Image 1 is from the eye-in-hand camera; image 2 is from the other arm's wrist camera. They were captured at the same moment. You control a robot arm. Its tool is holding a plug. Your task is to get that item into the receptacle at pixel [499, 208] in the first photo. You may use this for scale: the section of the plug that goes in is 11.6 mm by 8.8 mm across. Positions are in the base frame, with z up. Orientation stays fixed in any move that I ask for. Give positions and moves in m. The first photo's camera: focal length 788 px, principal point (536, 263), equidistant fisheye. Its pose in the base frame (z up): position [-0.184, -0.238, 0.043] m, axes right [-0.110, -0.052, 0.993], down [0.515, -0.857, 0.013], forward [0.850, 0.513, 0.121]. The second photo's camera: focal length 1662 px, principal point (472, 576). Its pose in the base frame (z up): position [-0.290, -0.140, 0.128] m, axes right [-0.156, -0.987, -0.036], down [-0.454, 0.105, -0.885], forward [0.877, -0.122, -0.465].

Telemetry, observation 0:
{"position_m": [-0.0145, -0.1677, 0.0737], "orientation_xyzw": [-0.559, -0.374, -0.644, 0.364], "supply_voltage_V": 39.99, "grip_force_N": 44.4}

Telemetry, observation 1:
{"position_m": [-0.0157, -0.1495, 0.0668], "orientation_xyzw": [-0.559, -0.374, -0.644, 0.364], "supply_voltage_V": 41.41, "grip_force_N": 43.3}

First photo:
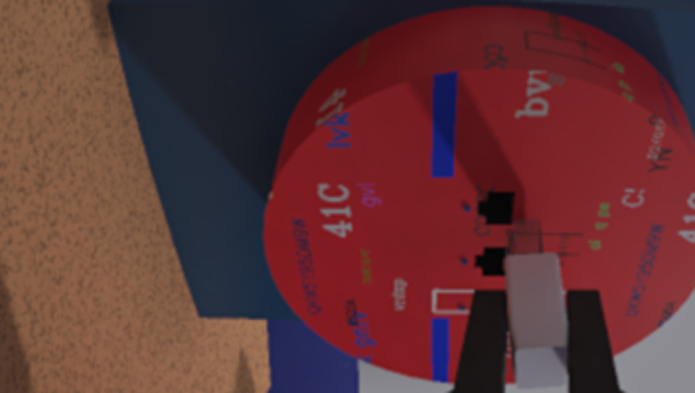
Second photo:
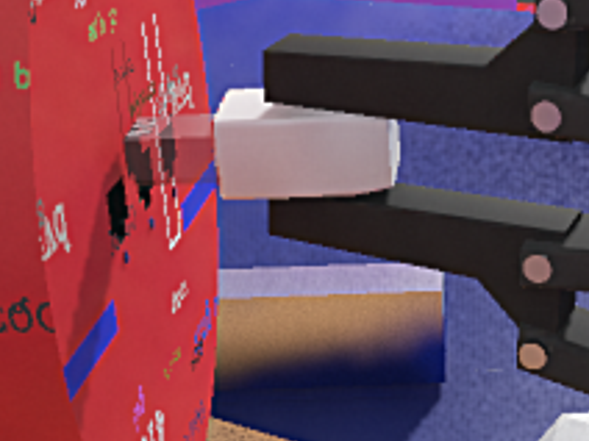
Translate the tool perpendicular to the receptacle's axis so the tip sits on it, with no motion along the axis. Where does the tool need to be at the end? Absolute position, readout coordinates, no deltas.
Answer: [-0.0230, -0.1481, 0.0594]
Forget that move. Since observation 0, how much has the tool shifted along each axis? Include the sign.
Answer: [-0.0012, 0.0182, -0.0069]
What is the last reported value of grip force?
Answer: 43.3 N
